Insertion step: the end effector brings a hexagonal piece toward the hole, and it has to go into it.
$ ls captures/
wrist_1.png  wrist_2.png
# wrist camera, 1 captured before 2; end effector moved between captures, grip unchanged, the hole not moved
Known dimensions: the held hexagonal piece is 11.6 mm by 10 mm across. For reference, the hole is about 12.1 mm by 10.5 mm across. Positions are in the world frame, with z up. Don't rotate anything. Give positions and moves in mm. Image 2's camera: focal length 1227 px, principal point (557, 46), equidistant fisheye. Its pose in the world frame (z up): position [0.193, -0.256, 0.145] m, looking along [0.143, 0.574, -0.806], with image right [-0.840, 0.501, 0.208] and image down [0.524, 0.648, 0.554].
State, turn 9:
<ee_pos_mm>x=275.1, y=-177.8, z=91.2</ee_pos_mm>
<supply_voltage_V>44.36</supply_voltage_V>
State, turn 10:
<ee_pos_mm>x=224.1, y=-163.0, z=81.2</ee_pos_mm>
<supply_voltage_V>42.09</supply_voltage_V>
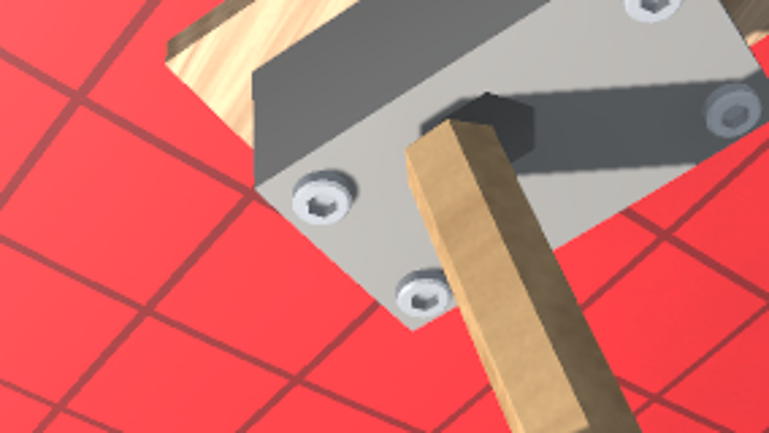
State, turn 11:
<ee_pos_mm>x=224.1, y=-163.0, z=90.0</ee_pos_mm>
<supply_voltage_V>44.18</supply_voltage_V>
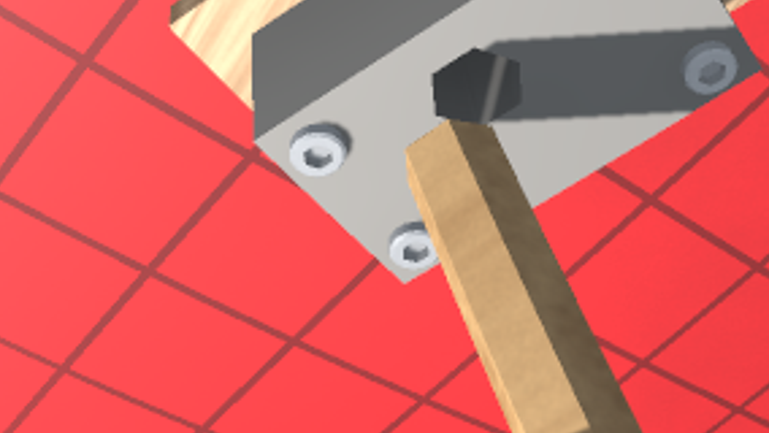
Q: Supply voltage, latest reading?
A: 44.18 V
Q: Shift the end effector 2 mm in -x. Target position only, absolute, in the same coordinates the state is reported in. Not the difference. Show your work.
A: Now at x=224.1, y=-163.0, z=90.0
Move by x=-2.0, y=0.0, z=0.0
x: 224.1 - 2.0 = 222.1
y: -163.0 + 0.0 = -163.0
z: 90.0 + 0.0 = 90.0
Final answer: x=222.1, y=-163.0, z=90.0
